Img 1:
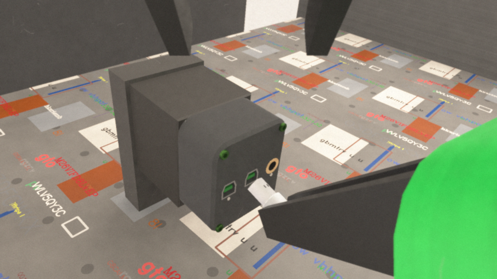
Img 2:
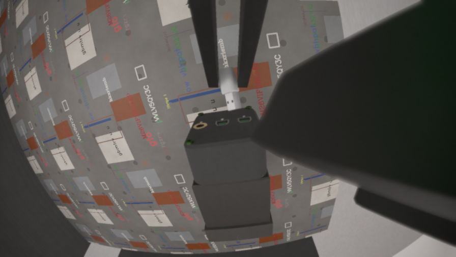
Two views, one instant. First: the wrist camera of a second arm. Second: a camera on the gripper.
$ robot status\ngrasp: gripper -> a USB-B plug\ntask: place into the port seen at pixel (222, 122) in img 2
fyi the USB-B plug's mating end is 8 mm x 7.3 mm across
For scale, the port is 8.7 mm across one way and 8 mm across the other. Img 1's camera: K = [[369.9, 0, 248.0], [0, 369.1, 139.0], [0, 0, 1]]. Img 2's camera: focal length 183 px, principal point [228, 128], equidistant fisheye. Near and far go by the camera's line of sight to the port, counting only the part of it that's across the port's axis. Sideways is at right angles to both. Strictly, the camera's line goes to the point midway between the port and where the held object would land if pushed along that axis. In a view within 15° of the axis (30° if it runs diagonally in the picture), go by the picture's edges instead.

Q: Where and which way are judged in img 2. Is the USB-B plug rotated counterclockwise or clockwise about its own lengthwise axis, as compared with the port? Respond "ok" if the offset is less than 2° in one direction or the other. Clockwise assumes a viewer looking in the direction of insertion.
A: clockwise
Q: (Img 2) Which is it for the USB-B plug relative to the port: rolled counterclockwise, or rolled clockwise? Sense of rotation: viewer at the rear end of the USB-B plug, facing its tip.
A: clockwise
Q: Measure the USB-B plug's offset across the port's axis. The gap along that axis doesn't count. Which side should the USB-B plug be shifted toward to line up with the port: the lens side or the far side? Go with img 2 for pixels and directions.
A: the far side
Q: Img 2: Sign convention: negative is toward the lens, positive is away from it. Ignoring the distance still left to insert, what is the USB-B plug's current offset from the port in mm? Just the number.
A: -11
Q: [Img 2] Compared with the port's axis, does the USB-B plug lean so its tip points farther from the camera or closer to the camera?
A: closer
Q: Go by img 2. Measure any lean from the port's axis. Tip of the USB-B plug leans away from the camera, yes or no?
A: No
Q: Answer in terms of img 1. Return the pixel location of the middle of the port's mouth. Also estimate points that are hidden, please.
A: [251, 177]
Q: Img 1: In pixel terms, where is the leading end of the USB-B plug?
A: [254, 182]
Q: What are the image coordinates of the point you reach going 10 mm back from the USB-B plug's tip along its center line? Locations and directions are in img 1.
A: [267, 196]
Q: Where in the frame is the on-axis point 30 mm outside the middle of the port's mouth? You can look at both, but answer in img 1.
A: [290, 206]
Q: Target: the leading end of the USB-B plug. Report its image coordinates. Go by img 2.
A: [234, 109]
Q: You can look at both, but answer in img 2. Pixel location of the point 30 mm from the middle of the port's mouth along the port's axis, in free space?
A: [215, 84]
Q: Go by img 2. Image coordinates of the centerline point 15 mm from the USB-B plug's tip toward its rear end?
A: [229, 88]
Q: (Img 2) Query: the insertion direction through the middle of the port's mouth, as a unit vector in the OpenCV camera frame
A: [0.14, 0.91, 0.40]
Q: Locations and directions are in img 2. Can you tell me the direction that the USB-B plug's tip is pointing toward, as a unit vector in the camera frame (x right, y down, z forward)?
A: [0.21, 0.98, 0.07]
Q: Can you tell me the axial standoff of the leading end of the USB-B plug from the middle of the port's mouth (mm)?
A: 12
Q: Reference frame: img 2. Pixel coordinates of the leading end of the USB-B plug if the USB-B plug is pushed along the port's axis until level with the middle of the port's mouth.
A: [236, 125]
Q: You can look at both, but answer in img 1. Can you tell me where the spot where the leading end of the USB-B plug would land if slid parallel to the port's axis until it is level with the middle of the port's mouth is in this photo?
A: [239, 171]
